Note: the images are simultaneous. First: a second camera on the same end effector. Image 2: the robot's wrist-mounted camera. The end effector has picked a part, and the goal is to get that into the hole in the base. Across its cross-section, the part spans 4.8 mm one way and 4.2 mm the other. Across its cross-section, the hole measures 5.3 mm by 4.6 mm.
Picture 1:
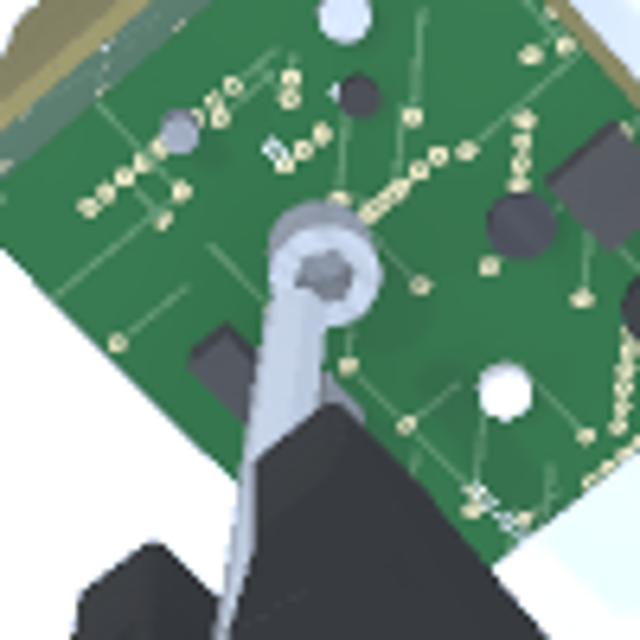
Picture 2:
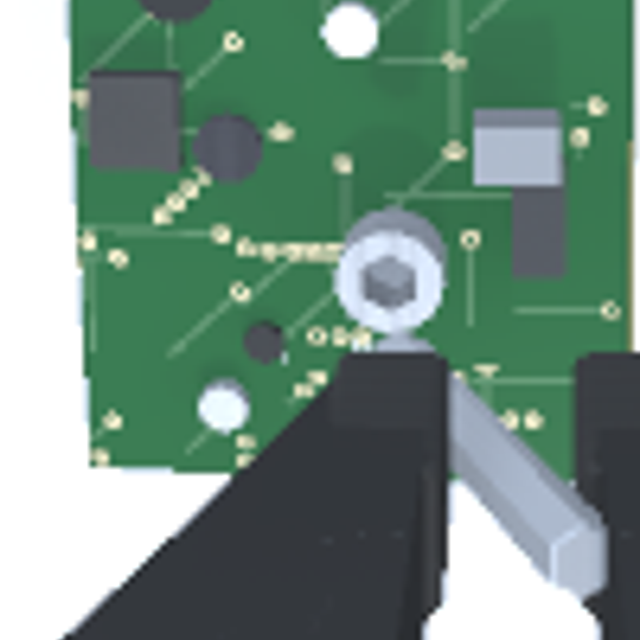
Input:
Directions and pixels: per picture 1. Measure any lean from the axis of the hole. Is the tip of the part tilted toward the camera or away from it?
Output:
toward

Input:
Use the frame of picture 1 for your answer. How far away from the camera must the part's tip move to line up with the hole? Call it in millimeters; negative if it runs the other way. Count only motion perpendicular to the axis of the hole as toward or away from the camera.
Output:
1.7

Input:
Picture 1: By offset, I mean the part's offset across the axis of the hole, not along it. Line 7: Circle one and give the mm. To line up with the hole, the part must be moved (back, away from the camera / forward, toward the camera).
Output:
Back, away from the camera, 1.7 mm

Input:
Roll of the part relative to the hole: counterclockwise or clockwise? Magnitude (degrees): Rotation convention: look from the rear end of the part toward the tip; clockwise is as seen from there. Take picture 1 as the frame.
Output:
Unclear from this view: somewhere between 19.0° clockwise and 9.0° counterclockwise. I'd look again from closer, or from another side.

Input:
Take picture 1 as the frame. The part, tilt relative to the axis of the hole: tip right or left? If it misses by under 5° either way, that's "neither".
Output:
right

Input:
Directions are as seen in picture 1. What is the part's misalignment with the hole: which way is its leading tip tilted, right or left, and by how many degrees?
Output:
Right, 9.8 degrees

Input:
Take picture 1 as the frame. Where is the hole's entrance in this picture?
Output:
x=325, y=277

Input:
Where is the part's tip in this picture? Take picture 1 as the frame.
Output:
x=296, y=307

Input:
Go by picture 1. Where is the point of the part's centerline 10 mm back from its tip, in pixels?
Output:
x=285, y=389

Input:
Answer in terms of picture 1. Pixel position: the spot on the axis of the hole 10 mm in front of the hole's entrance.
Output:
x=333, y=322

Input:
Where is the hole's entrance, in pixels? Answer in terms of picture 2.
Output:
x=389, y=283

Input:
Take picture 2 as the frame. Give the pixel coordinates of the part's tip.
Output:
x=398, y=356

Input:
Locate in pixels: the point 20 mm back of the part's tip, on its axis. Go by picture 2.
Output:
x=462, y=427

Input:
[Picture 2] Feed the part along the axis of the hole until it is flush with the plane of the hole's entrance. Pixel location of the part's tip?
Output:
x=405, y=313

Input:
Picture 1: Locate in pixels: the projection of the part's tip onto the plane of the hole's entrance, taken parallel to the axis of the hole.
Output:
x=290, y=264
